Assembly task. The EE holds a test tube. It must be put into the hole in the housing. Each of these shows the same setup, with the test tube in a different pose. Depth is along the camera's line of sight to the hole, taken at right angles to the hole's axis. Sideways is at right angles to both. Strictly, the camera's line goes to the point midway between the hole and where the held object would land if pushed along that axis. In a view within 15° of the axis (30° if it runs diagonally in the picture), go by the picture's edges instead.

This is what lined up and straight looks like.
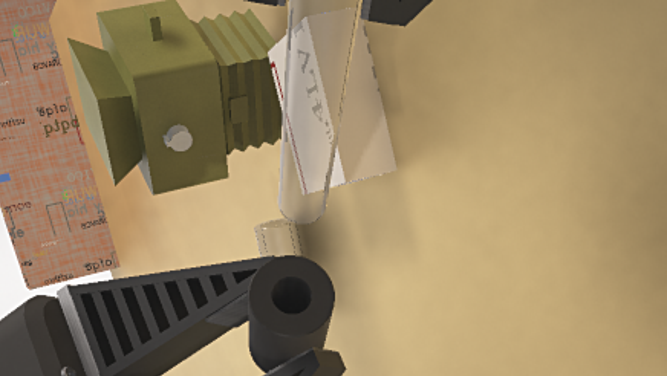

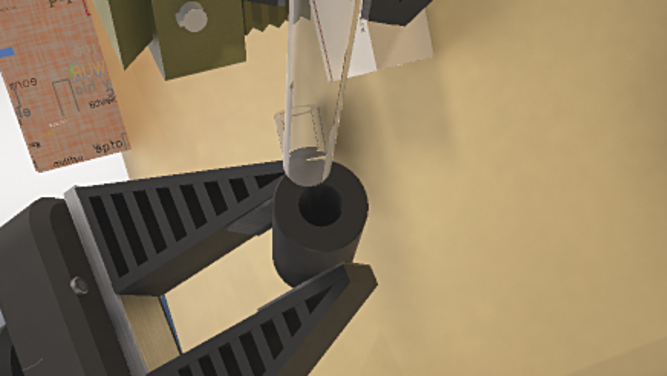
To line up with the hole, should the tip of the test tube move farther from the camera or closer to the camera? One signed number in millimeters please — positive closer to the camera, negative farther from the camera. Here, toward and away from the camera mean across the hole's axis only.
-1.3
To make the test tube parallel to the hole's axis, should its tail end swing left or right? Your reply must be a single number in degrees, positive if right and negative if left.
0
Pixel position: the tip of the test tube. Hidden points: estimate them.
(307, 165)

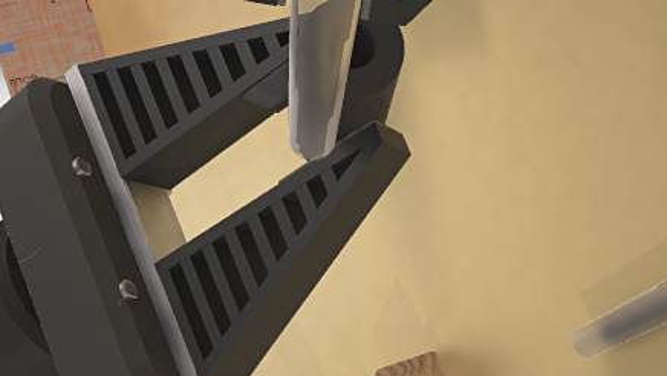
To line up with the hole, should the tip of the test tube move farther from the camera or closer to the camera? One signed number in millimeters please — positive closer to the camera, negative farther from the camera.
-21.7
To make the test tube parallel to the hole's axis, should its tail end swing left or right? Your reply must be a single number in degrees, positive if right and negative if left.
0
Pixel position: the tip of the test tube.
(311, 138)

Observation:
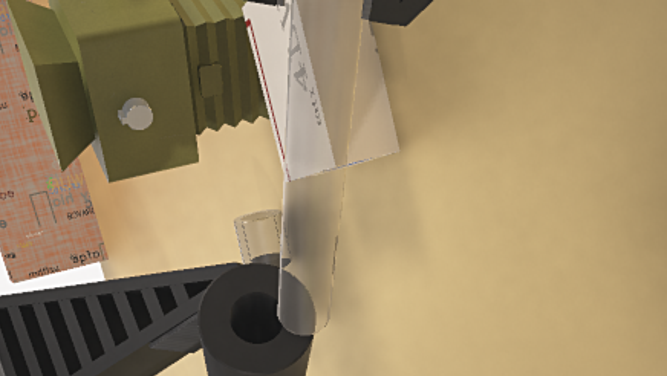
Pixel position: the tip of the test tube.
(303, 318)

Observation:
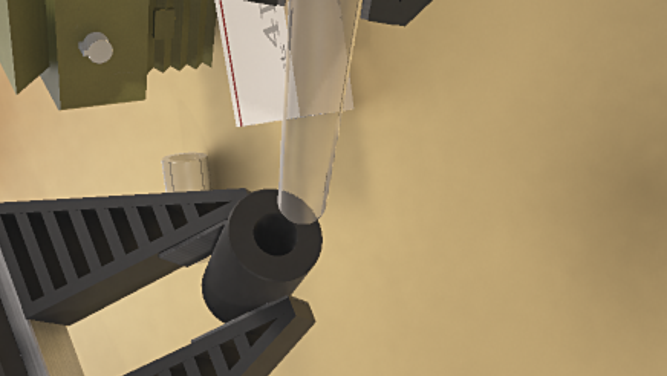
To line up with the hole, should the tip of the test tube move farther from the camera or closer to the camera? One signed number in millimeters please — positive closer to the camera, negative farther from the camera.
-2.6
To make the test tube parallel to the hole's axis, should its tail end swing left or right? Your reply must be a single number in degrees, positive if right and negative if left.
11
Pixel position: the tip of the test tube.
(302, 204)
